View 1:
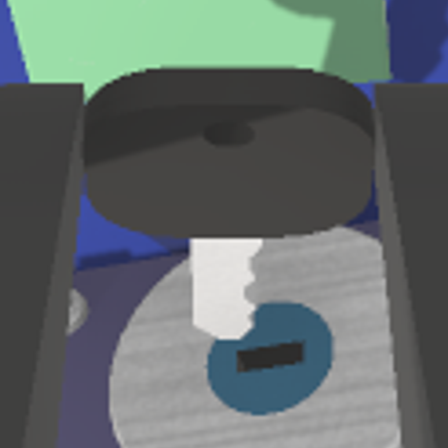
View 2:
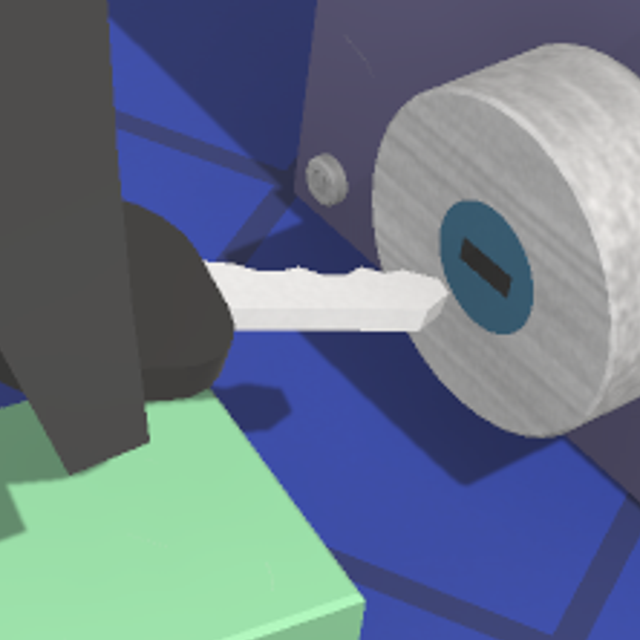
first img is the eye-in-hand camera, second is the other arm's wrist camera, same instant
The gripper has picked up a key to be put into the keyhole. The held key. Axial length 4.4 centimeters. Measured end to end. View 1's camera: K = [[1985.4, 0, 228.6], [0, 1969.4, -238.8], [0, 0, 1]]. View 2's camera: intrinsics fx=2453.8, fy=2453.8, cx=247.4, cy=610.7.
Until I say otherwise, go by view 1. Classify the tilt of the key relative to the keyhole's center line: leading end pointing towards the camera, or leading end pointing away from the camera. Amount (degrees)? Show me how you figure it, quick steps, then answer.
Leading end at [229, 326]
30 mm back along its center line: [229, 173]
If it were straight, that would be at [128, 110]
The difference has a component of 83.2 px towards the camera
At about 9.03 px/mm, that's 83.2 / 9.03 = 9.2 mm
Its rear end leans asin(9.2 / 30) = 18° that way, so its leading end points away from the camera
Answer: away, 18°
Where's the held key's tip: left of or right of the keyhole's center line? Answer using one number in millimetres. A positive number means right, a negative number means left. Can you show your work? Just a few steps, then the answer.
Leading end at [229, 326], keyhole at [270, 356]
Gap along the axis ≈ 7.1 mm
Pushed straight in, it lands at [249, 371]
Its miss has a component of 24.4 px left
Scale that way ≈ 10.87 px/mm
Offset = 24.4 / 10.87 = 2.2 mm
Answer: -2.2
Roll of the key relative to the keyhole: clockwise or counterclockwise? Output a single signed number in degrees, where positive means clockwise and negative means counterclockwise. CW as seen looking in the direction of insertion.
+1
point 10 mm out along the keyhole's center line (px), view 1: [241, 292]
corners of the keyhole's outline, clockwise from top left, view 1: [236, 350], [303, 340], [304, 363], [236, 373]
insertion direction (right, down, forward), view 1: [0.27, 0.76, 0.59]
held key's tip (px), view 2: [439, 296]
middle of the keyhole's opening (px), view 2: [485, 267]
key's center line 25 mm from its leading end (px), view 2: [171, 294]
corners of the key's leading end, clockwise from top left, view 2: [439, 279], [448, 293], [439, 314], [430, 300]
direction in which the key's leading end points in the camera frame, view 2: [0.89, -0.05, 0.46]
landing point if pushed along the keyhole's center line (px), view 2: [502, 268]
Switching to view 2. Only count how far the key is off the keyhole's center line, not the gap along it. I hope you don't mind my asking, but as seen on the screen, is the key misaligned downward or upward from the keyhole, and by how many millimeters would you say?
Downward, 0.7 mm
